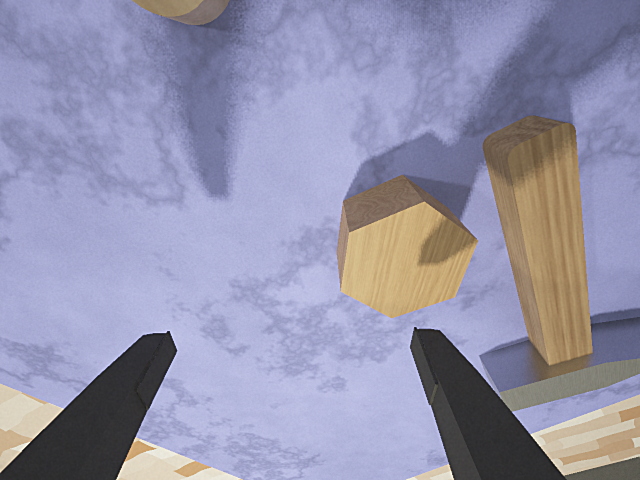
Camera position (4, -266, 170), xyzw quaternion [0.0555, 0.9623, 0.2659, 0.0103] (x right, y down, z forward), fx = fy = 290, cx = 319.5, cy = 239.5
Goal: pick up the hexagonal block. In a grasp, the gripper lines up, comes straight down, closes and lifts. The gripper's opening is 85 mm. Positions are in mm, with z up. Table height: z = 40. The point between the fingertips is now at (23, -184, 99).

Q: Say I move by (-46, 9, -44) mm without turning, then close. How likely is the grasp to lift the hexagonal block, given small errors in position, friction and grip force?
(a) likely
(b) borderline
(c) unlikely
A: a

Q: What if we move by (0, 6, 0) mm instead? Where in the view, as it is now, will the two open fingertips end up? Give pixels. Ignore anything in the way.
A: (179, 351) and (410, 347)

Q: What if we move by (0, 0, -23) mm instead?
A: (196, 297) and (396, 294)

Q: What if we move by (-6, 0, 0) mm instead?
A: (190, 339) and (428, 335)

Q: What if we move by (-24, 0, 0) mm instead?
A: (239, 335) and (479, 331)

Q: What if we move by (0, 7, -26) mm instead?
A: (204, 304) and (394, 301)

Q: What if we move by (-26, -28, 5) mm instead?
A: (218, 281) and (512, 277)

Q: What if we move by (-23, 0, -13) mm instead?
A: (243, 309) and (460, 305)
